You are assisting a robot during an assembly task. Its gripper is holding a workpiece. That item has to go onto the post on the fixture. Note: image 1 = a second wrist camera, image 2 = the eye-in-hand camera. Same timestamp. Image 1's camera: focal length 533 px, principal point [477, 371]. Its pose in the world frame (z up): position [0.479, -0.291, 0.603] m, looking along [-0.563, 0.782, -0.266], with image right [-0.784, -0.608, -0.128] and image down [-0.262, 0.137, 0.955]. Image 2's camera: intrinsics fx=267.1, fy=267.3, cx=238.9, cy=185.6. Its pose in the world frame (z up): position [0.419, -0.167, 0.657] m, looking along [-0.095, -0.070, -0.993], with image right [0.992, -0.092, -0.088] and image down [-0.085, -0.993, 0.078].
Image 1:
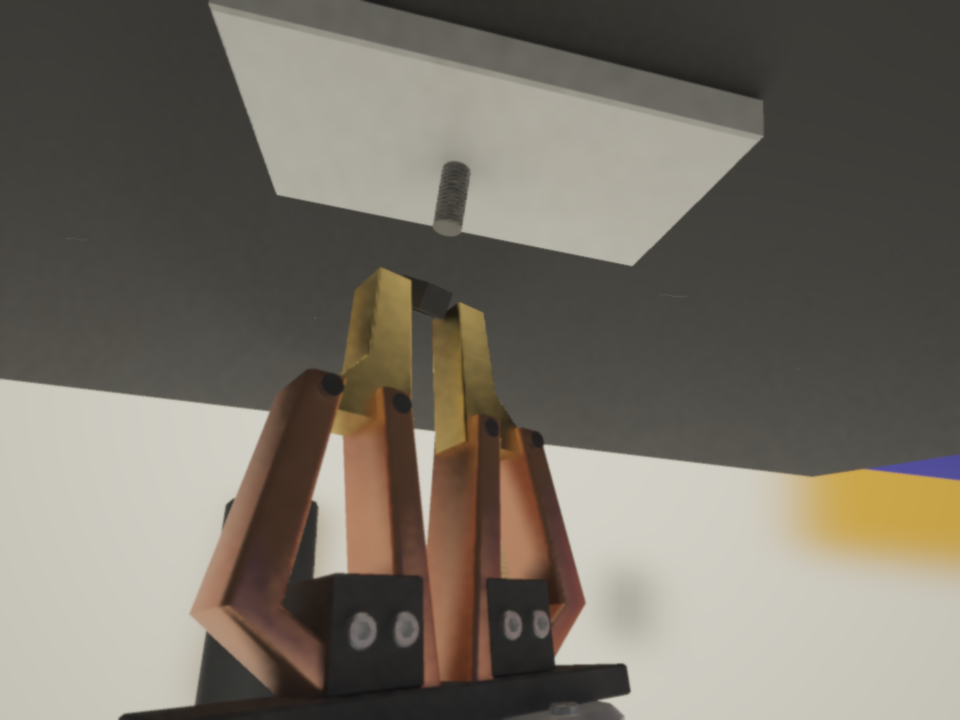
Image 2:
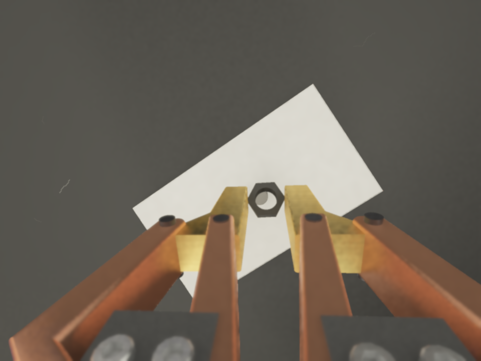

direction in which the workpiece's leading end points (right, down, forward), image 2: [0.08, 0.26, 0.96]
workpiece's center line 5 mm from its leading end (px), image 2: [266, 199]
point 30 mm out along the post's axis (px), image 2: [258, 206]
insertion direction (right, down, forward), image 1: [0.13, -0.96, 0.27]
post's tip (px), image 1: [447, 229]
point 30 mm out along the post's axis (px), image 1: [429, 336]
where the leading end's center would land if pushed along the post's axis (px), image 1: [438, 224]
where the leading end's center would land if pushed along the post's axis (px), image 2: [265, 196]
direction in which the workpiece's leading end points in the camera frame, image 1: [0.35, -0.94, 0.00]
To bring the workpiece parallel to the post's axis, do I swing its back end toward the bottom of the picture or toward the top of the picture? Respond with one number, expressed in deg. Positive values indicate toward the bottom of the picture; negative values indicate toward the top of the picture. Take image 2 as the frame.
20
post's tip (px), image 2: [259, 197]
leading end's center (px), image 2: [265, 202]
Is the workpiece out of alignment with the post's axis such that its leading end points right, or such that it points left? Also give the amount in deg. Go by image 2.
0 degrees
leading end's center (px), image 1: [428, 285]
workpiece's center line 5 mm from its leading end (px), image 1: [421, 304]
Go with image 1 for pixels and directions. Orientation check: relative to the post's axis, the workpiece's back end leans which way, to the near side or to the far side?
far side
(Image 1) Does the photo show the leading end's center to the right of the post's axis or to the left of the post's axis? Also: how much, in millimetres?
left, 2.3 mm
